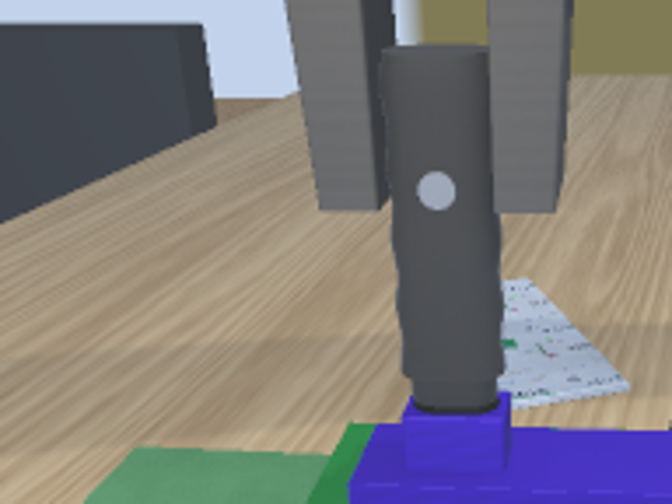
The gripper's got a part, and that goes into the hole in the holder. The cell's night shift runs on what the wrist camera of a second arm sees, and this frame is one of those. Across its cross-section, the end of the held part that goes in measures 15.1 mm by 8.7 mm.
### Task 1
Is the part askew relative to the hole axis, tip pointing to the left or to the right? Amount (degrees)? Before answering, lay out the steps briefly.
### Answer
Tip at (455, 396)
50 mm back along its center line: (440, 105)
If it were straight, that would be at (438, 105)
The difference has a component of 1.6 px to the right
At about 6.51 px/mm, that's 1.6 / 6.51 = 0.2 mm
Its rear end leans asin(0.2 / 50) = 0° that way
Answer: 0°
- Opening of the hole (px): (456, 402)
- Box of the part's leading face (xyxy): [414, 385, 495, 407]
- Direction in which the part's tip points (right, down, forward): [0.02, 0.91, 0.41]

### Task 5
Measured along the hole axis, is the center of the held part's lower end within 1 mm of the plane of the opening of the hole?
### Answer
No
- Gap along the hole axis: 2.6 mm
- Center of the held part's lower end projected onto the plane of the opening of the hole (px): (455, 409)
